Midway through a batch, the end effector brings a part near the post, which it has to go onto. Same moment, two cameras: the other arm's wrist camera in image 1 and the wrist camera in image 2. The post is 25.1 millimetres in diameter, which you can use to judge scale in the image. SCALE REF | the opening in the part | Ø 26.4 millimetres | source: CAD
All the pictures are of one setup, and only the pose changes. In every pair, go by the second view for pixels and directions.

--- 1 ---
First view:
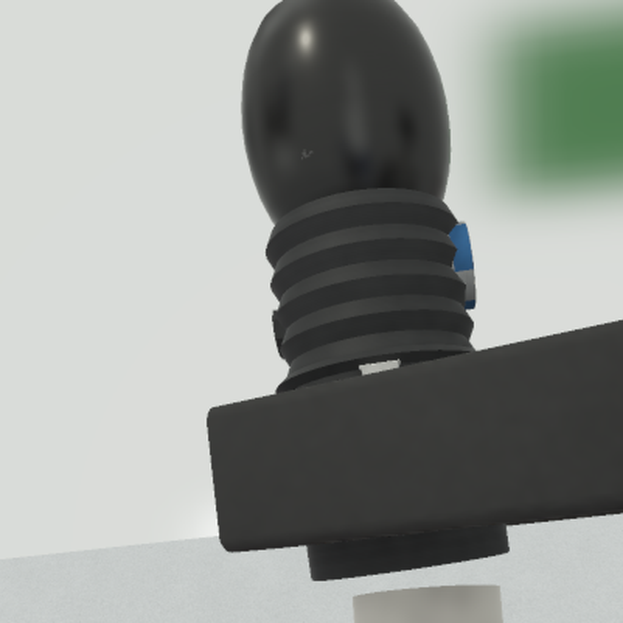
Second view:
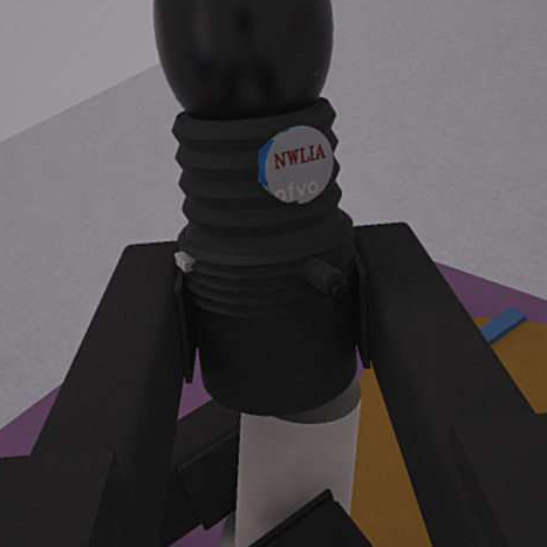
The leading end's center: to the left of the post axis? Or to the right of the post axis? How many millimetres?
Left, 5.0 mm
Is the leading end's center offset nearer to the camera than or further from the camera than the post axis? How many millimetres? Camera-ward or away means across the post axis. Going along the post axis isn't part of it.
Nearer, 0.6 mm
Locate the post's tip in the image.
[301, 384]
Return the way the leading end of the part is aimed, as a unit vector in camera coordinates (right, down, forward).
[0.10, 0.97, 0.20]

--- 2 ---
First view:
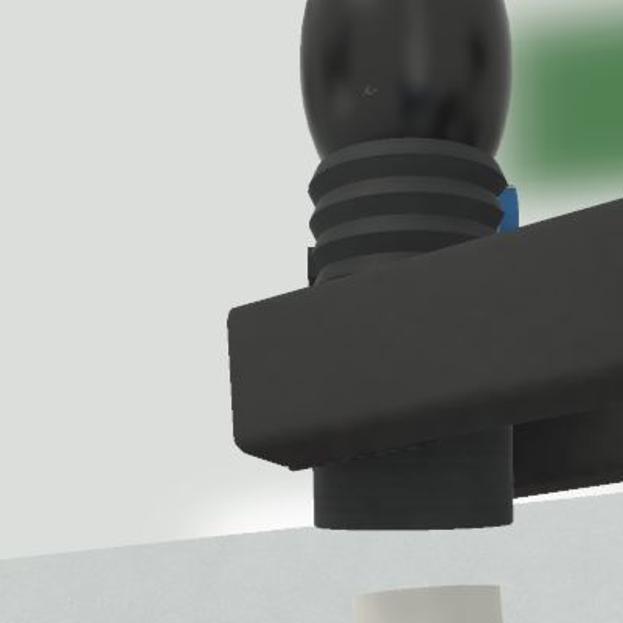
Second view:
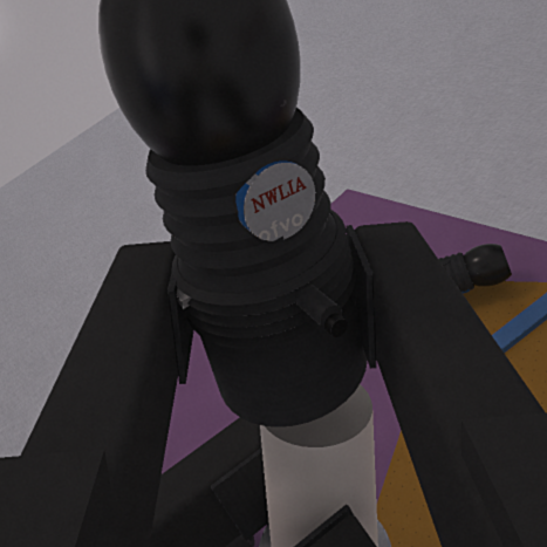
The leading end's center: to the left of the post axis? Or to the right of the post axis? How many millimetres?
Left, 4.4 mm
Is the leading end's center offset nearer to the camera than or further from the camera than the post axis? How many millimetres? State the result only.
Nearer, 0.6 mm
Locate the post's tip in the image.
[315, 405]
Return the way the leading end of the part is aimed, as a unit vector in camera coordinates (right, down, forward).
[0.24, 0.90, 0.37]

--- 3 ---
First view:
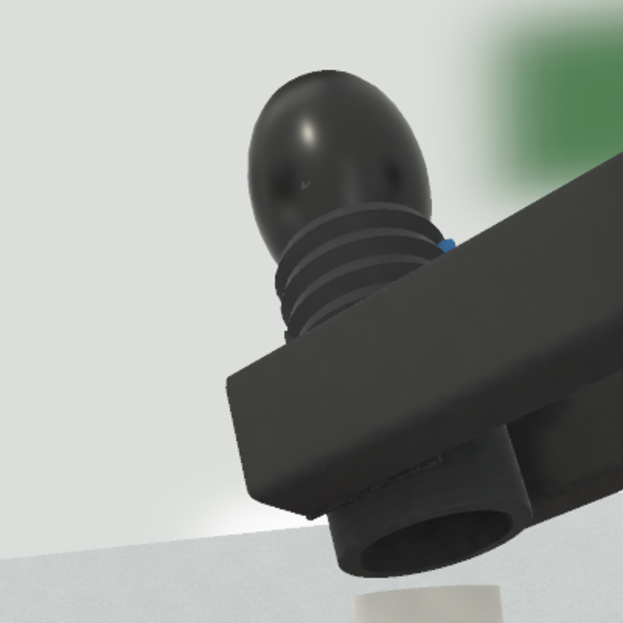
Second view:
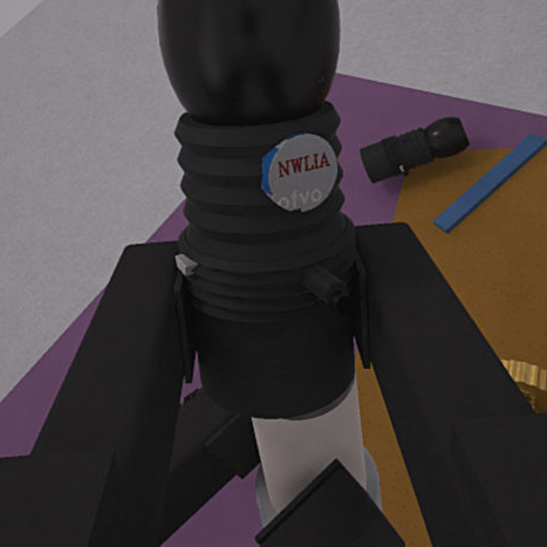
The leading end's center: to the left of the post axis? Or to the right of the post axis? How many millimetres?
Left, 4.5 mm
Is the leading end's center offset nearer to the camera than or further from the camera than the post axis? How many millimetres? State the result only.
Nearer, 4.4 mm
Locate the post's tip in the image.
[298, 371]
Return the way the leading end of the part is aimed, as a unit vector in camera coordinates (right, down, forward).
[0.08, 0.97, 0.24]

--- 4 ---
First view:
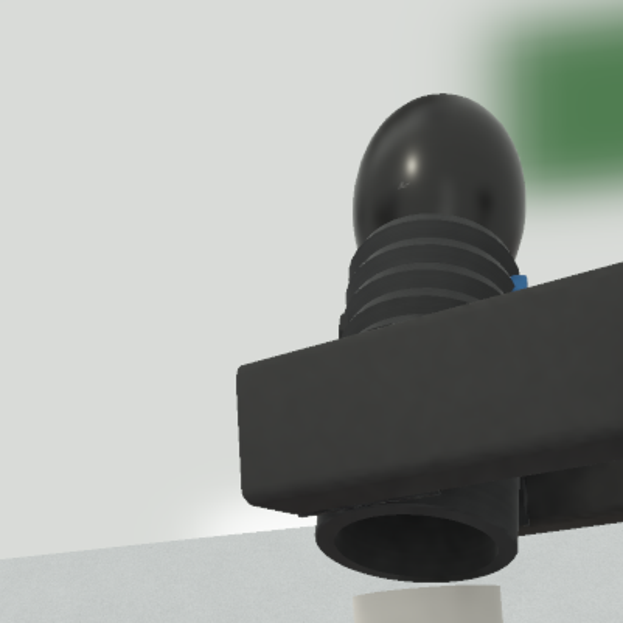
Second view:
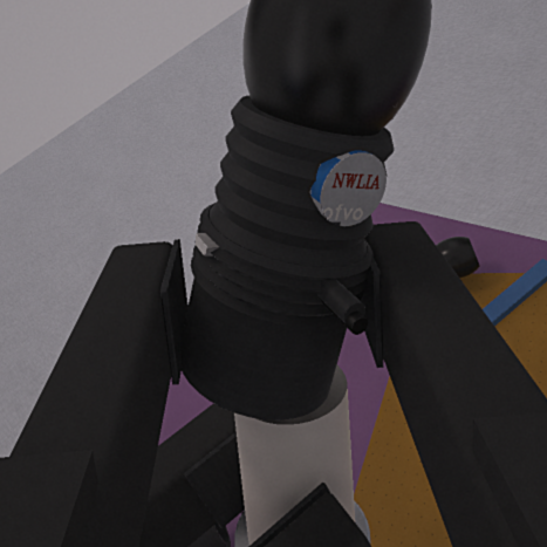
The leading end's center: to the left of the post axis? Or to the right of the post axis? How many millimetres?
Left, 7.1 mm
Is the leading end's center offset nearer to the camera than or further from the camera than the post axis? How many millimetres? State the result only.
Nearer, 2.0 mm
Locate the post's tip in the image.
[289, 384]
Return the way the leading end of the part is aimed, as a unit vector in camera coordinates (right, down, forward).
[-0.21, 0.95, 0.24]

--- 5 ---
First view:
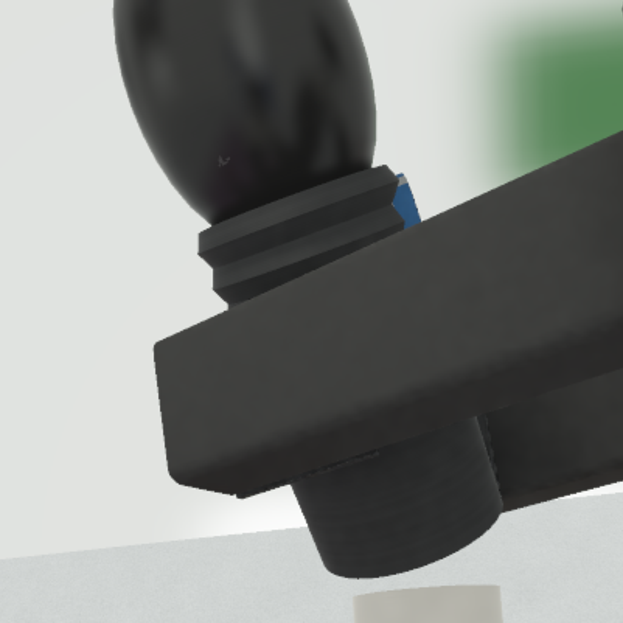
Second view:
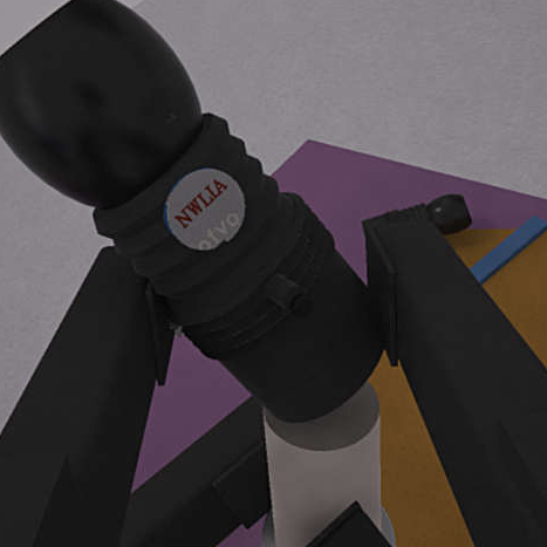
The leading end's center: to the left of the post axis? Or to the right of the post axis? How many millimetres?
Right, 1.2 mm
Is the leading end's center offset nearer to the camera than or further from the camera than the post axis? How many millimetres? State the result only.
Further, 2.6 mm
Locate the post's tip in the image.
[320, 403]
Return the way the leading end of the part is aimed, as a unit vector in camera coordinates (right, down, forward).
[0.61, 0.74, 0.28]

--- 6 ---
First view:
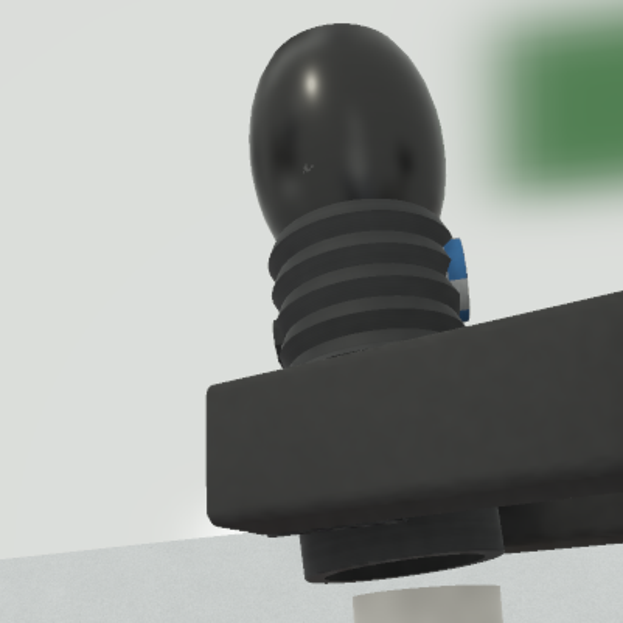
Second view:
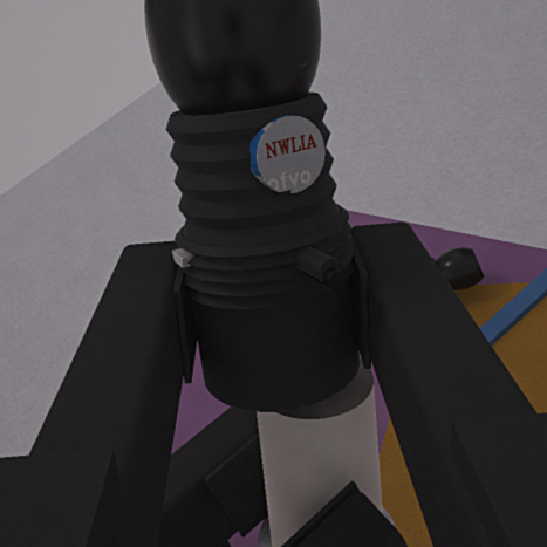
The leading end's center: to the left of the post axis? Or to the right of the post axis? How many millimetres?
Left, 6.3 mm
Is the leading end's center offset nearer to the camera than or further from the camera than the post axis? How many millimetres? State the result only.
Further, 0.2 mm
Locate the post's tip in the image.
[313, 379]
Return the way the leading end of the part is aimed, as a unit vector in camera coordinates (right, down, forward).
[0.14, 0.98, 0.15]
